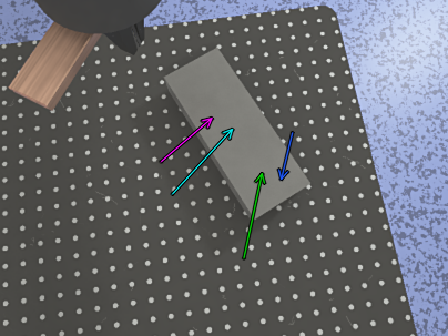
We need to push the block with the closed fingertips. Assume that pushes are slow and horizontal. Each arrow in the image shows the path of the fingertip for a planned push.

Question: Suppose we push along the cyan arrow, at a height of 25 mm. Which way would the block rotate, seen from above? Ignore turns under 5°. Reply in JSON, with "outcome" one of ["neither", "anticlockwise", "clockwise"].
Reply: {"outcome": "neither"}
